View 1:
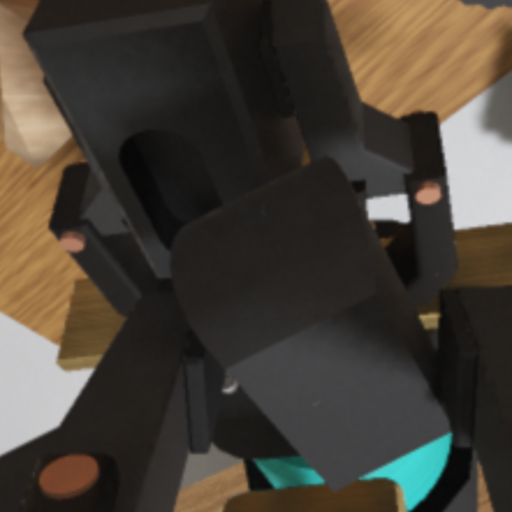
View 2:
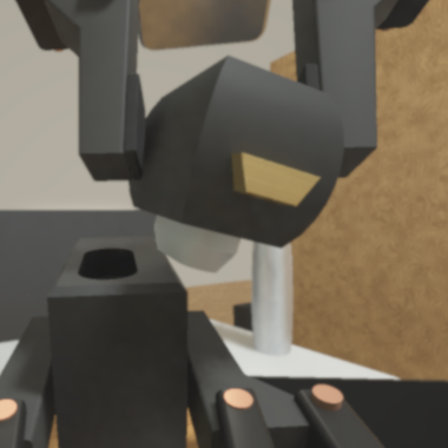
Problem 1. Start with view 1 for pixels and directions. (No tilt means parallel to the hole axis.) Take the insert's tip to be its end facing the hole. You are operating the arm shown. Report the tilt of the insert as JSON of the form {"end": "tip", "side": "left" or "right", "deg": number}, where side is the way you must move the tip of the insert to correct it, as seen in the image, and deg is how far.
{"end": "tip", "side": "right", "deg": 14}
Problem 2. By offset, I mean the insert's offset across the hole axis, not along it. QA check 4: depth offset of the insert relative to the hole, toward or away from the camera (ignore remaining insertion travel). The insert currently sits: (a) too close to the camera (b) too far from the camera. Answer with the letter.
b
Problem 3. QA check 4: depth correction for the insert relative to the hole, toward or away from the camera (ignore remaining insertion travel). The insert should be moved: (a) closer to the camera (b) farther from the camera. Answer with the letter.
a
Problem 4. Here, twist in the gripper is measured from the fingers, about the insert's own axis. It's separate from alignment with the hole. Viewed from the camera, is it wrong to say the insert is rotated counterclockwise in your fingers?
No
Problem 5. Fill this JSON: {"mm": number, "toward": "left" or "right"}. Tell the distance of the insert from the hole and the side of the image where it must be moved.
{"mm": 17.0, "toward": "left"}
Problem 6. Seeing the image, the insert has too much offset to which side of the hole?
The right
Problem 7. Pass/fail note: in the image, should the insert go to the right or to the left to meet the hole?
To the left
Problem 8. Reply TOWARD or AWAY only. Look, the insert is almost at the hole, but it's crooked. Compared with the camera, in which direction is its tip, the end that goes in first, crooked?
AWAY
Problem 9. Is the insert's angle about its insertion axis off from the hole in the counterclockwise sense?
Yes.
